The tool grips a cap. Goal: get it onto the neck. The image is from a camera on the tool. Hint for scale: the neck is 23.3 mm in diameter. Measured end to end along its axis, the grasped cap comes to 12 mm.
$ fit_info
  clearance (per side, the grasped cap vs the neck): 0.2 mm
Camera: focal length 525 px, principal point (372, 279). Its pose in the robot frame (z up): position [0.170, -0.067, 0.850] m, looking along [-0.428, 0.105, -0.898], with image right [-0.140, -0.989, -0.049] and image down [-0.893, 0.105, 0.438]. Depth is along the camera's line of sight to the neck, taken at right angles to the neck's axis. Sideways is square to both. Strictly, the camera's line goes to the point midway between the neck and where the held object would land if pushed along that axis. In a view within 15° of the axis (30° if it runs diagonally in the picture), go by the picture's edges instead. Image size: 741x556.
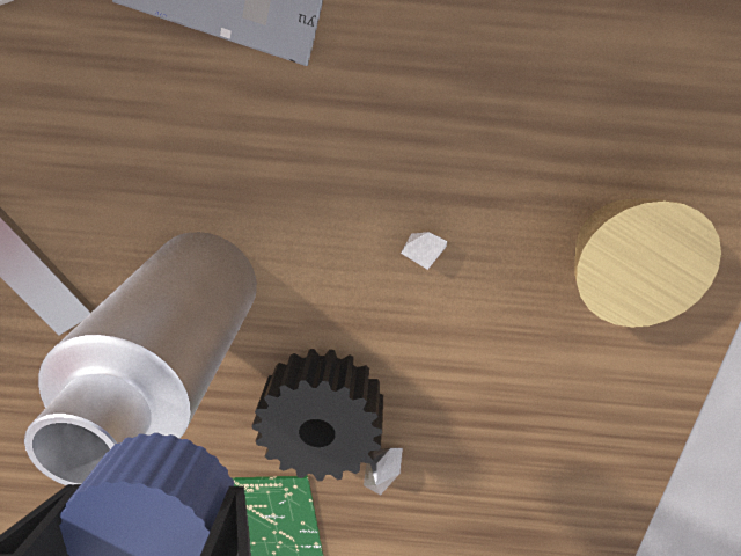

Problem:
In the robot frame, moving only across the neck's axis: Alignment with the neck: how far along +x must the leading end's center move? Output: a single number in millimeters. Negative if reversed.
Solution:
-4.4
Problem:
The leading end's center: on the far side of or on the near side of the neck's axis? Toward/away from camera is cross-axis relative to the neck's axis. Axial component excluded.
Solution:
near side
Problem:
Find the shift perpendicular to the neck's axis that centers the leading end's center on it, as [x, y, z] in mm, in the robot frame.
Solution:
[-4.4, 32.1, 0.0]
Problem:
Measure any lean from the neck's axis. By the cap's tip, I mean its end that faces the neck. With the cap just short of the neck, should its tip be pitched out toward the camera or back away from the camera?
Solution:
Out toward the camera
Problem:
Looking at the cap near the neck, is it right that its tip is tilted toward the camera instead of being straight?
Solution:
No
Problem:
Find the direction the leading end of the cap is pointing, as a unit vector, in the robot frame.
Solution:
[-0.07, -0.01, -1.00]
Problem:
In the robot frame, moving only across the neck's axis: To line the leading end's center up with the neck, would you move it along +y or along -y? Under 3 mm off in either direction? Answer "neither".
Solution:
+y
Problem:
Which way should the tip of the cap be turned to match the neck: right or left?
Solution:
Left
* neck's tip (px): (73, 454)
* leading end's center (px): (168, 490)
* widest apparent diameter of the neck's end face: 100 px
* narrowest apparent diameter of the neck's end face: 65 px
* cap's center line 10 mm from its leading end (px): (144, 532)
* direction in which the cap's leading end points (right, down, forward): [0.07, -0.37, 0.93]
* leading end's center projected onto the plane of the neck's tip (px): (198, 429)
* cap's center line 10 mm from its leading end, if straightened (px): (145, 535)
